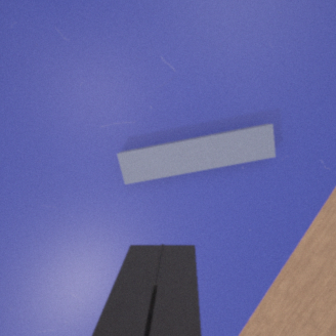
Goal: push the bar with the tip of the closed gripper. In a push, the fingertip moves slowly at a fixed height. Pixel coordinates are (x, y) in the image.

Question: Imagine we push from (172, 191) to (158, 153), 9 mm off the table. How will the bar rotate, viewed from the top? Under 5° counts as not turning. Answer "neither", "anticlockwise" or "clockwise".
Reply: clockwise
